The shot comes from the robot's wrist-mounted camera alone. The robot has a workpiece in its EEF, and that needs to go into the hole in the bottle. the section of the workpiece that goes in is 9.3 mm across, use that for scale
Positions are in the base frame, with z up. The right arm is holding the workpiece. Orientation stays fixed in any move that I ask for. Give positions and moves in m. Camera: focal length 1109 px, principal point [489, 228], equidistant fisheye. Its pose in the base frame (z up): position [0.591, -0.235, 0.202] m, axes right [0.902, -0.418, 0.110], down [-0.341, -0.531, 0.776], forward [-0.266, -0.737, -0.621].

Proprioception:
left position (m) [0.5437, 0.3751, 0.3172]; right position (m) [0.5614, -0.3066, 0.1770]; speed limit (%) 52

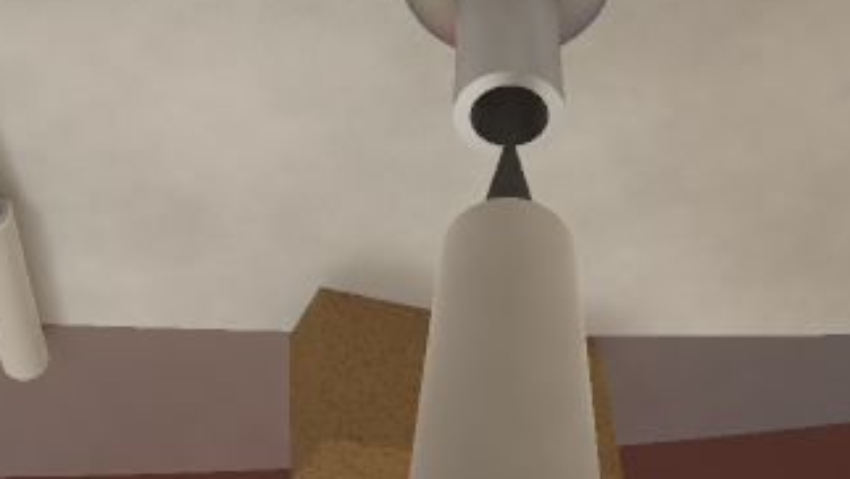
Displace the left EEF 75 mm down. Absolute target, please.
[0.5437, 0.3751, 0.2422]
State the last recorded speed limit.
52%
